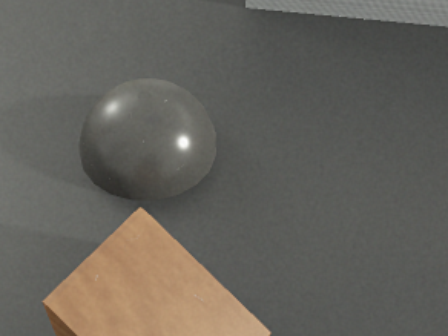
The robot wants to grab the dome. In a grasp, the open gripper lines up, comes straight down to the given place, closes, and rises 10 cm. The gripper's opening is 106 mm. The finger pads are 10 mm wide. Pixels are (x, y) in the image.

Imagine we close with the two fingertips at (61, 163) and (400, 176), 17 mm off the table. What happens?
The fingers miss it, and close on air.
